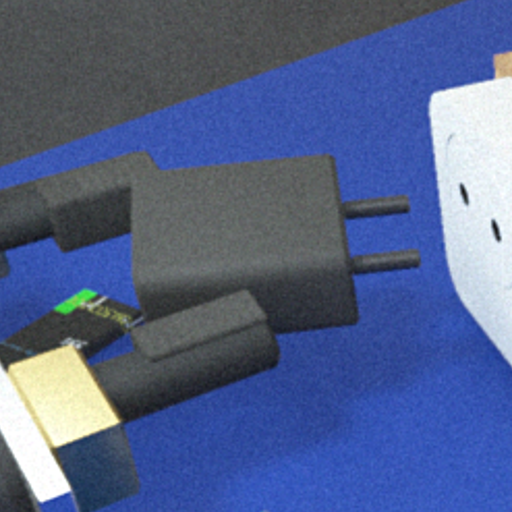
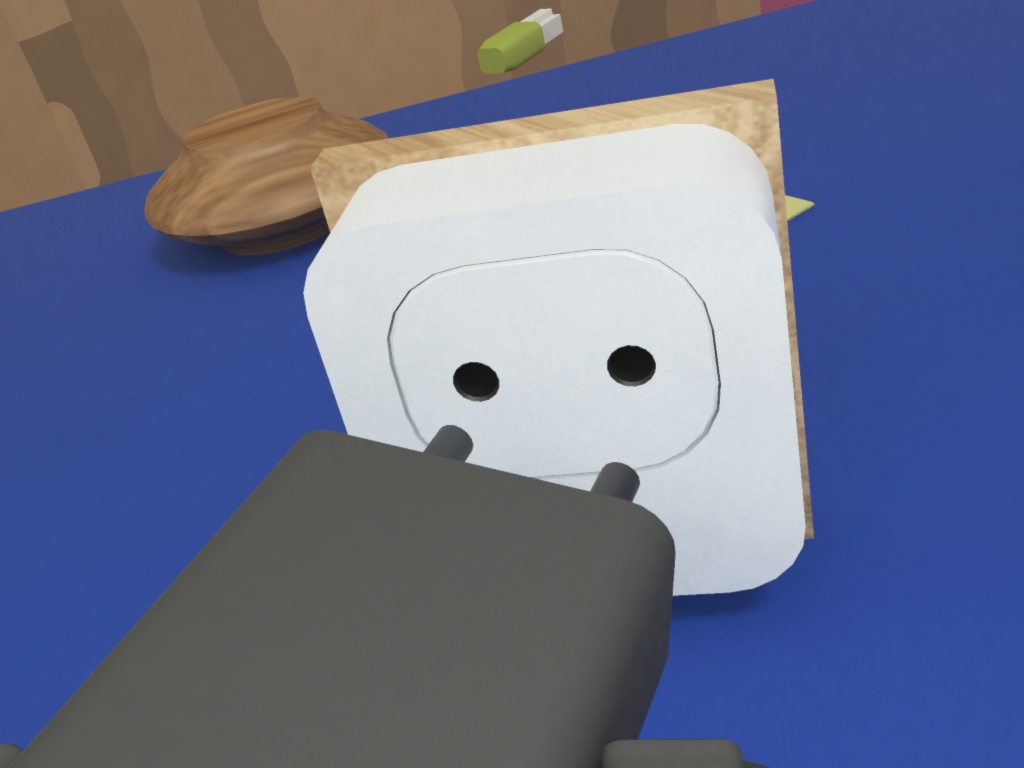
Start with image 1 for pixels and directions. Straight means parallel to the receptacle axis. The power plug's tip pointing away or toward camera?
toward

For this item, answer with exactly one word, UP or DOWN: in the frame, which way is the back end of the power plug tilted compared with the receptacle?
UP

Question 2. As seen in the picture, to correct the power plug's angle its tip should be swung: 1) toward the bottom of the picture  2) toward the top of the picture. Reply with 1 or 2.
2
